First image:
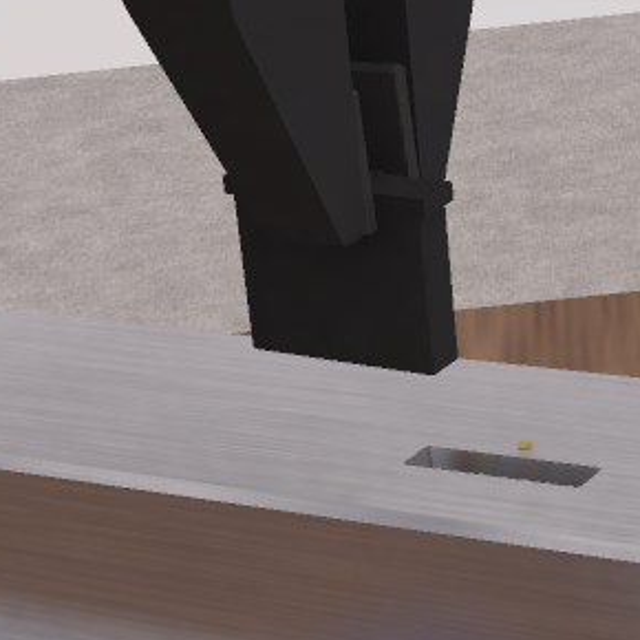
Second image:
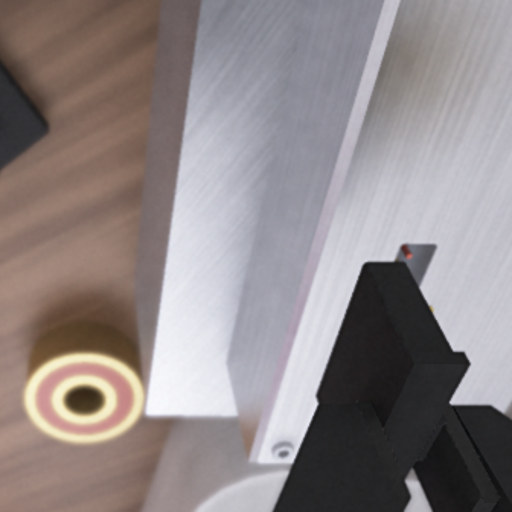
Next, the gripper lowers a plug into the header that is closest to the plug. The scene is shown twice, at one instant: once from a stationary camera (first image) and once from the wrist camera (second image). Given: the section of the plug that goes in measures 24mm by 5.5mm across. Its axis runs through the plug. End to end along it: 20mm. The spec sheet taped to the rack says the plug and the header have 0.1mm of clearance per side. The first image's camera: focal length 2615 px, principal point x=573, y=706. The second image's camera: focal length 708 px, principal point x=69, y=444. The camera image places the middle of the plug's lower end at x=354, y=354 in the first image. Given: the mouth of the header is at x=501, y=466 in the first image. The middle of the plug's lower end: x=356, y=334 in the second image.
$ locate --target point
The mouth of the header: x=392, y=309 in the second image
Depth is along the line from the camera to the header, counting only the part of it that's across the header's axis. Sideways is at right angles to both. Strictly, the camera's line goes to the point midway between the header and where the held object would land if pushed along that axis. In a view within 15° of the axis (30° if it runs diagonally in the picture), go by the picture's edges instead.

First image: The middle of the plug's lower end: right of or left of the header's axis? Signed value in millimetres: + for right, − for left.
-14.7
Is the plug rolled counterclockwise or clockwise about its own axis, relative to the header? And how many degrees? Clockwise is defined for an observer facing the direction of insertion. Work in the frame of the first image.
Counterclockwise, 1°
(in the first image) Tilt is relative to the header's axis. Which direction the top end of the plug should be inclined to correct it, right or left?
It should be inclined to the left.
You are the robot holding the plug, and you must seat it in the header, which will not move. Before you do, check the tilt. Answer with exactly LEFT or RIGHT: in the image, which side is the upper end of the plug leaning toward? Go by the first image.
RIGHT
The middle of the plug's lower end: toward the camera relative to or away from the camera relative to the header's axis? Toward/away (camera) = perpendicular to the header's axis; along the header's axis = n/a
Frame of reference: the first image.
Toward
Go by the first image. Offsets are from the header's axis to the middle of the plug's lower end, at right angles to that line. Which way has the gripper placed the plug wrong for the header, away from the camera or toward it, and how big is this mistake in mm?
Toward the camera, 6.3 mm.
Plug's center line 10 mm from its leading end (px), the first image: x=345, y=268
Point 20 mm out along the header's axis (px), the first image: x=480, y=303
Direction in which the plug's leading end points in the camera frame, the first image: [0.06, 0.87, 0.49]
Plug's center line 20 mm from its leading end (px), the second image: x=400, y=443
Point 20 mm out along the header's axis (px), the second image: x=434, y=390
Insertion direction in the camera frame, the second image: [0.01, -0.72, 0.69]
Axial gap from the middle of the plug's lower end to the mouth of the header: 18.3 mm
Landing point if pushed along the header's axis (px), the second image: x=324, y=262
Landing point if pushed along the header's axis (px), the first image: x=377, y=504
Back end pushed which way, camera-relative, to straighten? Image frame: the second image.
Toward the camera.
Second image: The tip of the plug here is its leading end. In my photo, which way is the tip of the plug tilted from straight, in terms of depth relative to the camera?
Toward the camera
